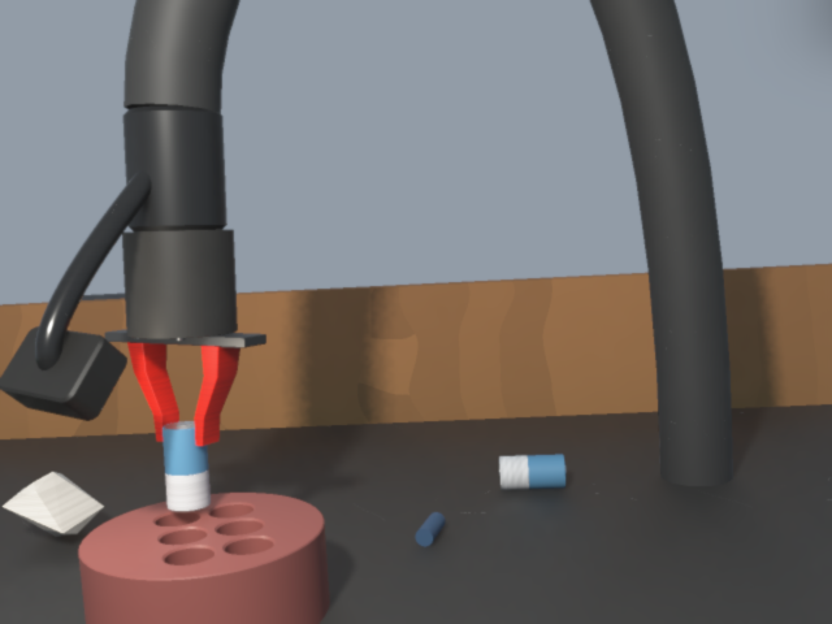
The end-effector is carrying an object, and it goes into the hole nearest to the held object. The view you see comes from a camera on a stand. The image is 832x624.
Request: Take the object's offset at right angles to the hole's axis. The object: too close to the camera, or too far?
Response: Too far

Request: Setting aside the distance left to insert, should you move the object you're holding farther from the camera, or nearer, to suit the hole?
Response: Nearer

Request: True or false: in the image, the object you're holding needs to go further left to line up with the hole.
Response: True

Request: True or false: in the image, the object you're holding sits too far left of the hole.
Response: False
